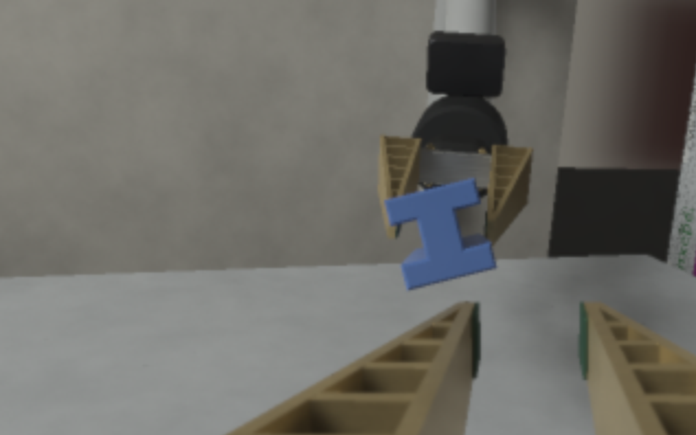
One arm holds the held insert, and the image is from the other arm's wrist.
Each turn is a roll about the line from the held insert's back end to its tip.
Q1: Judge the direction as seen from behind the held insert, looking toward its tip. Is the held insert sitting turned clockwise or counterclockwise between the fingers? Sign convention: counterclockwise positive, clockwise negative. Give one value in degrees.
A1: -19

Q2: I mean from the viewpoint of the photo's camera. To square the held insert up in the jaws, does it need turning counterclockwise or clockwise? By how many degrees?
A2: 19° clockwise

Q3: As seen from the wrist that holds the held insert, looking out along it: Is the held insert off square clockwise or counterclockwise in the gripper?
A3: Clockwise
